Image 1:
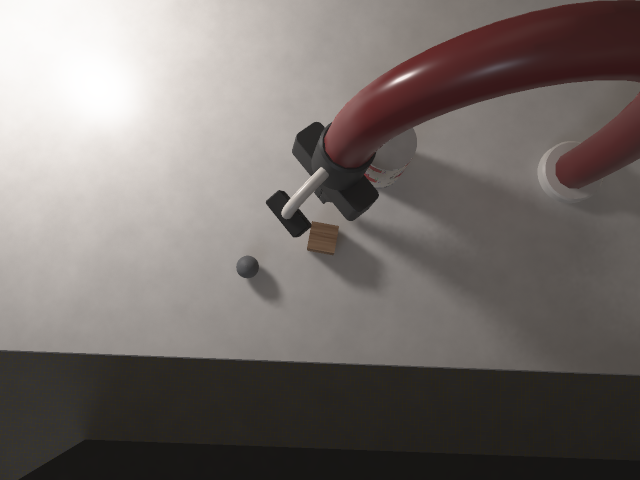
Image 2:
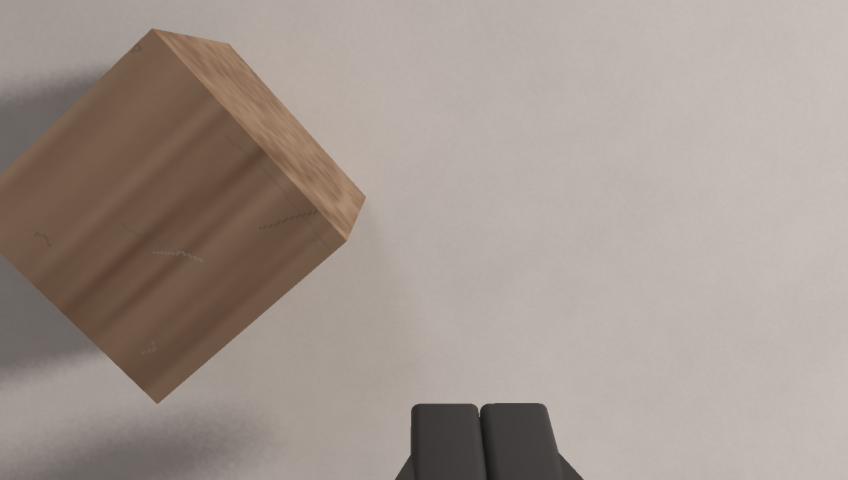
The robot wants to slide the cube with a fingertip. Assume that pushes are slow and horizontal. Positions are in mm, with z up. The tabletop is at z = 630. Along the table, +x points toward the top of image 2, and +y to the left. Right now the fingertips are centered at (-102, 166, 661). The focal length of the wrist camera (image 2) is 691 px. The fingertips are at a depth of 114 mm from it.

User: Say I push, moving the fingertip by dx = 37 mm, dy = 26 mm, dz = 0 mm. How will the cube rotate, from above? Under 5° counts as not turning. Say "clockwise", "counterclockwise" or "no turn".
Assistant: counterclockwise

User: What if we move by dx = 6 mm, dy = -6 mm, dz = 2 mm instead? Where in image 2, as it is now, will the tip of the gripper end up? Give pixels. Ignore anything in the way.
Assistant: (516, 397)

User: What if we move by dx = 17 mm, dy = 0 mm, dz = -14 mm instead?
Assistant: (472, 299)
